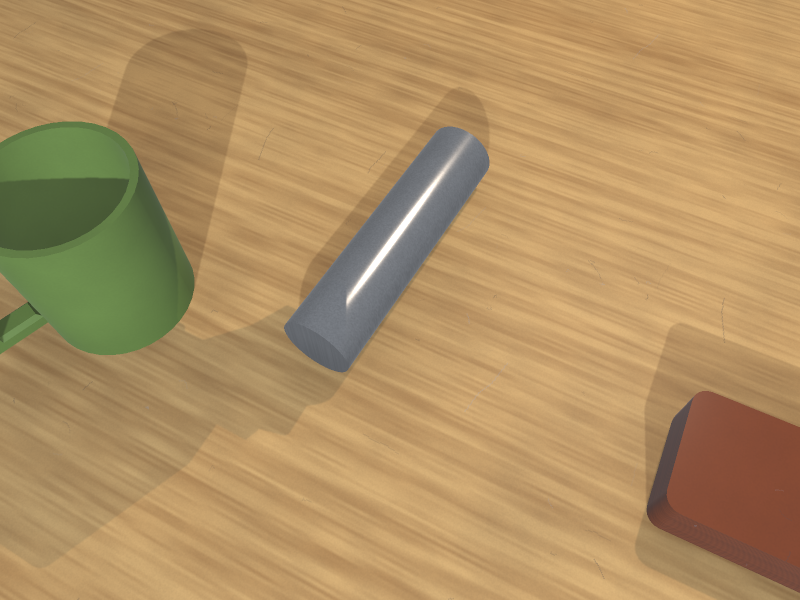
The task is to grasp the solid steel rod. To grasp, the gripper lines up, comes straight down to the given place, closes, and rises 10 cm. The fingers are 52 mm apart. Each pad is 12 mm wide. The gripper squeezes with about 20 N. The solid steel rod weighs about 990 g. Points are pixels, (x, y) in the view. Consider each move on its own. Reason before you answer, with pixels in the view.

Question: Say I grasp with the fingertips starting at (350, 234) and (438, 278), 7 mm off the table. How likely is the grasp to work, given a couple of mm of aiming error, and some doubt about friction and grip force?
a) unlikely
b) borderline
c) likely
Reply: Way in: clear.
The fingers overlap it by 28 mm from their tips.
Width at the pads: 34 mm
Once gripped, the pads press on it head-on.
Weight: about 990 g
Center of mass: (394, 241), 1 mm horizontally from the middle of where it's gripped
The pads can hold that.
Answer: c

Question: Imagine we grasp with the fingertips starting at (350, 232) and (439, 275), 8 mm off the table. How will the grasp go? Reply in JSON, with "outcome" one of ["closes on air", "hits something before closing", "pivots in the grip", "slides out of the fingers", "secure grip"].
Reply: Way in: clear.
The fingers overlap it by 27 mm from their tips.
Width at the pads: 34 mm
Once gripped, the pads press on it head-on.
Weight: about 990 g
Center of mass: (394, 241), 1 mm horizontally from the middle of where it's gripped
The pads can hold that.
Answer: {"outcome": "secure grip"}
